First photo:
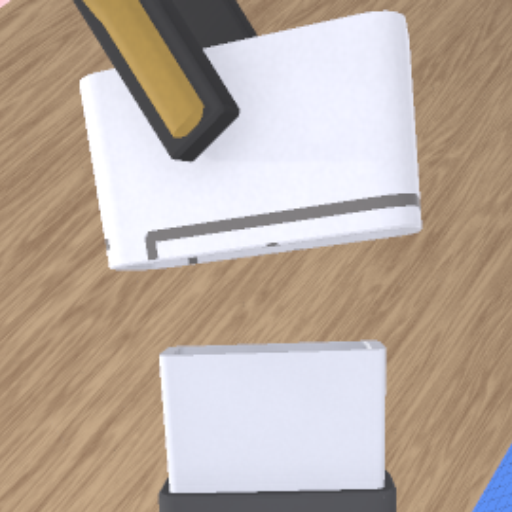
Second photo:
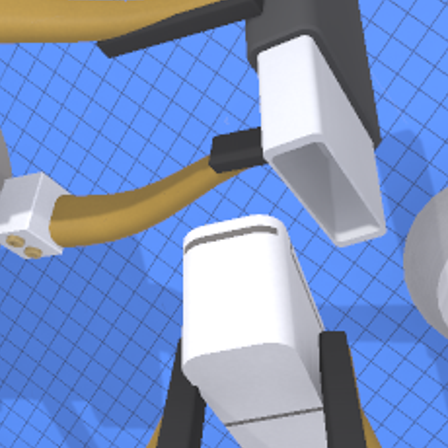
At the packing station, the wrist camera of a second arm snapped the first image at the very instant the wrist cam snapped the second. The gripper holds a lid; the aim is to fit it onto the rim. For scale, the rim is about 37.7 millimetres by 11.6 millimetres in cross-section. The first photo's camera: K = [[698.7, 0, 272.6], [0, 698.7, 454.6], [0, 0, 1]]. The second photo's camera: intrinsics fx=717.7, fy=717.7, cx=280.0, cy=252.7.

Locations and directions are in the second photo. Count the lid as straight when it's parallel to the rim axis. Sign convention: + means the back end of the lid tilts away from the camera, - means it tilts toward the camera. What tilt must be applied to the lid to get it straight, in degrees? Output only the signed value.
+6
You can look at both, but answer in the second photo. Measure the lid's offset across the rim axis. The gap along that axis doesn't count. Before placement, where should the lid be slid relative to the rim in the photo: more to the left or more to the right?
It should be slid more to the right.
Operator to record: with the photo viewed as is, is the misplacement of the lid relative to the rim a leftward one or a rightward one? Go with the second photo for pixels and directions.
Leftward
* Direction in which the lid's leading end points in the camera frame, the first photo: [0.12, 0.97, 0.22]
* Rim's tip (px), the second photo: (330, 196)
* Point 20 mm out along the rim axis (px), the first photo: (268, 225)
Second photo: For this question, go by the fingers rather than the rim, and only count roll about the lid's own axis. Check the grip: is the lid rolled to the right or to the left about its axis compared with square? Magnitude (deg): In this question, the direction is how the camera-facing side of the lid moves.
Left, 12 deg
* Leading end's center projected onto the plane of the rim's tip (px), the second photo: (257, 219)
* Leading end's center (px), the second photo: (260, 289)
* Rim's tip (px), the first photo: (272, 347)
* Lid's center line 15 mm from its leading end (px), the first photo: (251, 139)
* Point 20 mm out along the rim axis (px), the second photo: (340, 287)
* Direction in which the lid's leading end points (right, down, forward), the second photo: [-0.07, -0.80, 0.60]
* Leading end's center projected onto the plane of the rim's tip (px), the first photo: (268, 362)
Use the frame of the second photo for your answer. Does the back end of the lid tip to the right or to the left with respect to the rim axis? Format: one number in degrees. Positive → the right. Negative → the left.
+1
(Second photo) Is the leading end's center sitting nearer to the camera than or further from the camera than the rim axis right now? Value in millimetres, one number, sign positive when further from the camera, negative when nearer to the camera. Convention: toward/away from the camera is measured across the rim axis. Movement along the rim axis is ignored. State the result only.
+5.8
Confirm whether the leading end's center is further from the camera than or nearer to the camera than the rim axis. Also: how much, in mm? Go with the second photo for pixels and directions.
Further, 5.8 mm
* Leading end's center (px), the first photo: (264, 250)
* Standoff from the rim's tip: 16.0 mm
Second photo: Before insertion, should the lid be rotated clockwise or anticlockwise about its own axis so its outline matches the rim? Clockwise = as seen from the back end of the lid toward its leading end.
Anticlockwise
